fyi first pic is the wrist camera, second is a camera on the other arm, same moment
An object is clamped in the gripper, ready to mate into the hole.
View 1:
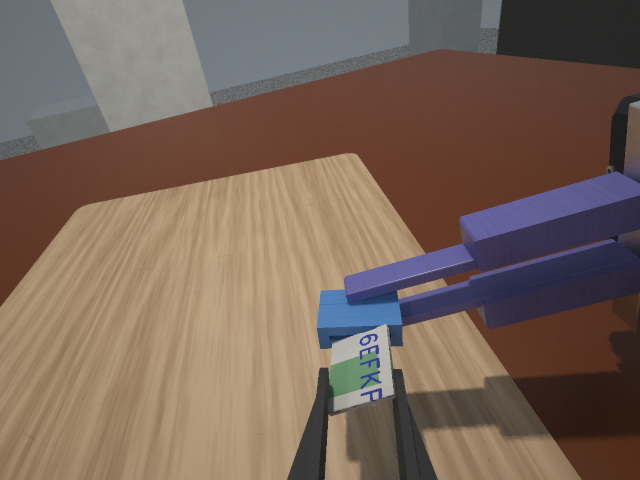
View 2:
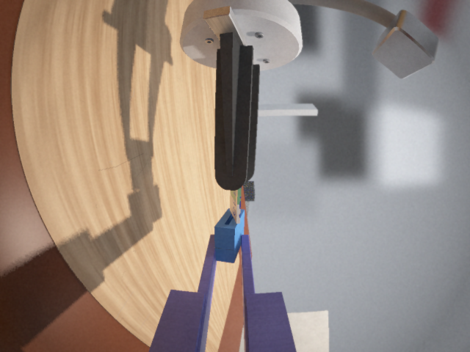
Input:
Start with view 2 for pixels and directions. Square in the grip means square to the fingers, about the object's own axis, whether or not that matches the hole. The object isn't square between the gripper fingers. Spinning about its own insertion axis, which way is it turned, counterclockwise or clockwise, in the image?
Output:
counterclockwise
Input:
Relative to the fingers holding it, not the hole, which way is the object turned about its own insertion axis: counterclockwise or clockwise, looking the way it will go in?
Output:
Counterclockwise
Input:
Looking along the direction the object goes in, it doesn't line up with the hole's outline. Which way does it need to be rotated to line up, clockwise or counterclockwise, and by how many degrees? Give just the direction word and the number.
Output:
clockwise 23
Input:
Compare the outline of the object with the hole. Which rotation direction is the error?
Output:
Counterclockwise
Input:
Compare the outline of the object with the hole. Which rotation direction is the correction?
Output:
Clockwise
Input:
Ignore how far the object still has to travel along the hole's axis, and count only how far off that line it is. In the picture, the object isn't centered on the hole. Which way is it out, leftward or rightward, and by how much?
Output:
Rightward, 1.9 mm
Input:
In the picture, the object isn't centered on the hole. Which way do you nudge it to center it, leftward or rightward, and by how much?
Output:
Leftward, 1.9 mm
